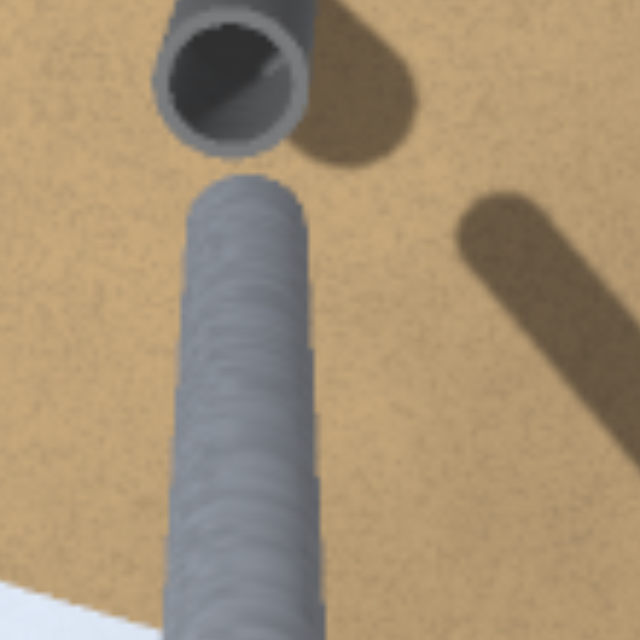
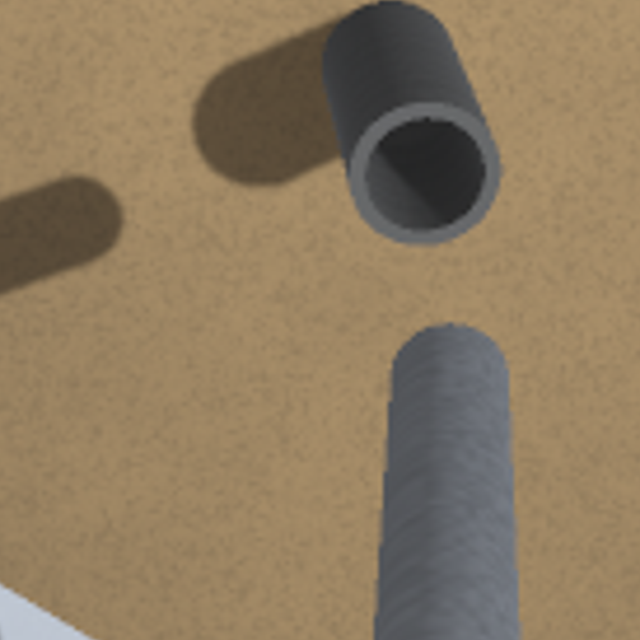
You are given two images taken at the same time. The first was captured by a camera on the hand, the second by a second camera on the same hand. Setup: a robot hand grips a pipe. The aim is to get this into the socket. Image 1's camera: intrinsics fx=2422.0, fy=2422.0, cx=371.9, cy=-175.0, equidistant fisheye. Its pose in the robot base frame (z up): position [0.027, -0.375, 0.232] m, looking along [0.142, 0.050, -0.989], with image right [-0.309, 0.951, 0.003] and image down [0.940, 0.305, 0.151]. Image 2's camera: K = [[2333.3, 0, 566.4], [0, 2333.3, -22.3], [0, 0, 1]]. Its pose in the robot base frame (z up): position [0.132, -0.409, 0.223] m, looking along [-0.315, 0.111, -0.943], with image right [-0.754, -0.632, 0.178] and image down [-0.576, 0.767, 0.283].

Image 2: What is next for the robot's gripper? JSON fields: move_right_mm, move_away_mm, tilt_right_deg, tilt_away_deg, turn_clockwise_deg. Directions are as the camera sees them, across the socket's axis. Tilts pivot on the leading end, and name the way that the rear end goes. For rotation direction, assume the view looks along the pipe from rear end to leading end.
{"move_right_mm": 2.7, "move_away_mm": -1.3, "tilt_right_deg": 7, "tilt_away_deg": 3, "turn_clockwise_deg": 0}
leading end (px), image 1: (246, 228)
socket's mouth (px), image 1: (230, 84)
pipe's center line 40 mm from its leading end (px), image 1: (243, 578)
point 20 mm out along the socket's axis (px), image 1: (215, 158)
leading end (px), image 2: (449, 377)
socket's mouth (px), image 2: (425, 174)
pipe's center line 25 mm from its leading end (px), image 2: (447, 577)
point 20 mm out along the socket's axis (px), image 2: (460, 278)
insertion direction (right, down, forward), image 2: [-0.18, -0.28, 0.94]
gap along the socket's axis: 31 mm
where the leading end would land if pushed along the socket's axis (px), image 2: (397, 200)
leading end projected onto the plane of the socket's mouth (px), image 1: (265, 100)
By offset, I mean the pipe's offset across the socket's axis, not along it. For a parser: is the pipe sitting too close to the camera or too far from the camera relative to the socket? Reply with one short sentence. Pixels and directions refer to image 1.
It is too far from the camera.
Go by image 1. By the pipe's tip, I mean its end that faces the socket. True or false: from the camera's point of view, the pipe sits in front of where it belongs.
False
